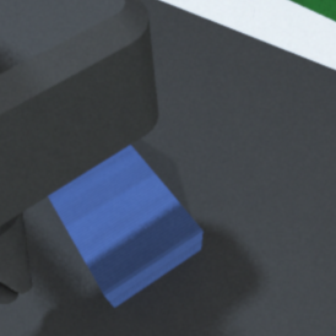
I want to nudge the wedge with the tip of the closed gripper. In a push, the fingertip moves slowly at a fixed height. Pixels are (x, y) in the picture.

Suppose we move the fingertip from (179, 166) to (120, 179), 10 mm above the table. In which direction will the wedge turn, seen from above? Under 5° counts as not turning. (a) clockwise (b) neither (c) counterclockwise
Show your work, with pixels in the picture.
In the picture, it goes mostly left.
The center of mass is at (124, 221).
The push's line passes above the center of mass.
Pushing left, above the center of mass, turns it counterclockwise.
Answer: c
